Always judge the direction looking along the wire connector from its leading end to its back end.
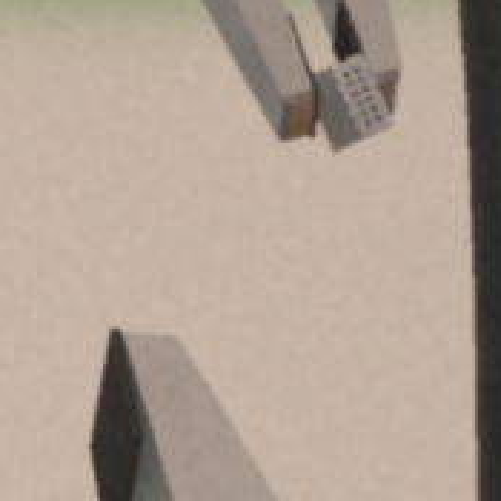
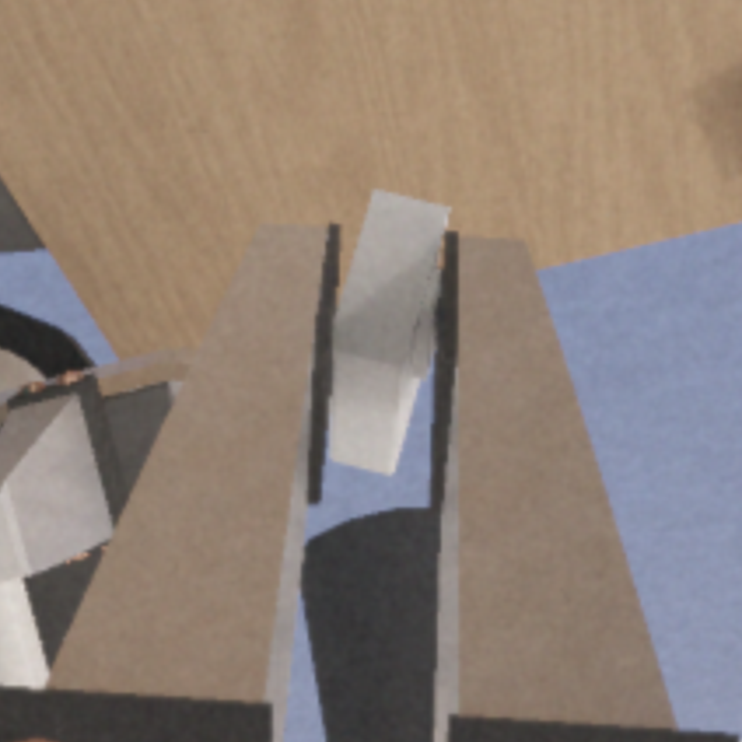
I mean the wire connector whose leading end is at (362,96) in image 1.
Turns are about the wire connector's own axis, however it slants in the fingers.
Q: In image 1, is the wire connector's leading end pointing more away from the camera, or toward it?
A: Toward

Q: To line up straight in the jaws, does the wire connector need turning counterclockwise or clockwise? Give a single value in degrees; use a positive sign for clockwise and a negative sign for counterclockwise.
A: 11

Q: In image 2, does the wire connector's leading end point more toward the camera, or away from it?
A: Away
